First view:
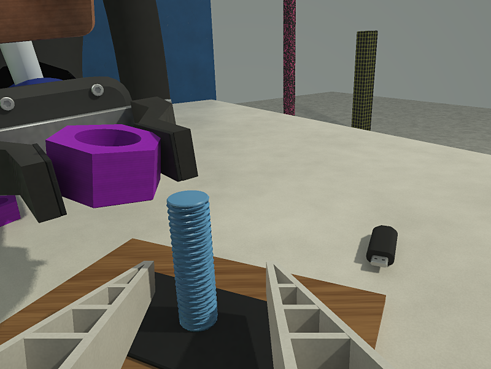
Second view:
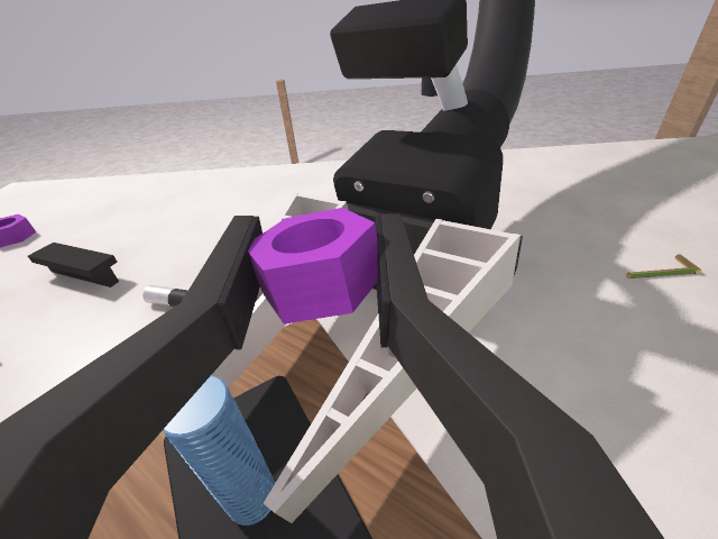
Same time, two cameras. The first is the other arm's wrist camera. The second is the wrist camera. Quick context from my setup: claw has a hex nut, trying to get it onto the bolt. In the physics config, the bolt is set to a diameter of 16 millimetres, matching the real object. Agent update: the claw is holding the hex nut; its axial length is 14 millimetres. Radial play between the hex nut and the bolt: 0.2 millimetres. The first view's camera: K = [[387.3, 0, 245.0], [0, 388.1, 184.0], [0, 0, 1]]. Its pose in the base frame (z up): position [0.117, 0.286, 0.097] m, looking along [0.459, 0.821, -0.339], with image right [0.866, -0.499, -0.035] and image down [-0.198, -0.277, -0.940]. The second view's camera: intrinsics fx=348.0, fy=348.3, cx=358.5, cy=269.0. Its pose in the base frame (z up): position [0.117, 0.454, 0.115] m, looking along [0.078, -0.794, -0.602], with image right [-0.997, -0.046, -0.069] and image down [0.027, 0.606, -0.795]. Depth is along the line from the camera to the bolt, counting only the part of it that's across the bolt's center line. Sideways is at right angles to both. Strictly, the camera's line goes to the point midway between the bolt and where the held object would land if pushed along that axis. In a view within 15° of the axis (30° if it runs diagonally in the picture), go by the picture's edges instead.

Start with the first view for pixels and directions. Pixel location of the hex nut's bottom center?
[109, 185]
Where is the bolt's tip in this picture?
[187, 197]
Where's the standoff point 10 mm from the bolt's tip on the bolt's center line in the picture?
[185, 171]
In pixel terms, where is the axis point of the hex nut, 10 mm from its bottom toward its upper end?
[108, 150]
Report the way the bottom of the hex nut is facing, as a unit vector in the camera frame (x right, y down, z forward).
[-0.12, 0.93, 0.36]
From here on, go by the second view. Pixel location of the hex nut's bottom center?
[322, 285]
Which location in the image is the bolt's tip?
[193, 402]
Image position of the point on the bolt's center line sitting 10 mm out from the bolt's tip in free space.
[176, 375]
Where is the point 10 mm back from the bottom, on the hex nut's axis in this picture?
[312, 248]
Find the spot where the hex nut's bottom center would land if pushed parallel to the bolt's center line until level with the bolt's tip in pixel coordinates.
[331, 333]
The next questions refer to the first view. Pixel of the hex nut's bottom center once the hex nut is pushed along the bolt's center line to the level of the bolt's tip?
[118, 241]
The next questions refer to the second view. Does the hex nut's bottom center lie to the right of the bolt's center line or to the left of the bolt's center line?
Right
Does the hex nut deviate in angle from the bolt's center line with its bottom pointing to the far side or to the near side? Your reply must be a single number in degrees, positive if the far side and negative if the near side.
-8
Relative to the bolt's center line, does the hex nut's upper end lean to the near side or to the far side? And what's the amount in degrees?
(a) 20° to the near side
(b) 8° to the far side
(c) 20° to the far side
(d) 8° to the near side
b
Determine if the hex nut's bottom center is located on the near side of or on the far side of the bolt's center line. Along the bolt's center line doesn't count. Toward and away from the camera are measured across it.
Far side
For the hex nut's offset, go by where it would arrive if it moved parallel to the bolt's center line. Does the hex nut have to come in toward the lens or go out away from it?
in
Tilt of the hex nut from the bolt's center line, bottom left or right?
Right
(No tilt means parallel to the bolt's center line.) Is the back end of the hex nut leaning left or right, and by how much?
Left, 3°
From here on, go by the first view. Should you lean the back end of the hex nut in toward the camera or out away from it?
away
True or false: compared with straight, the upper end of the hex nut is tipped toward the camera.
True
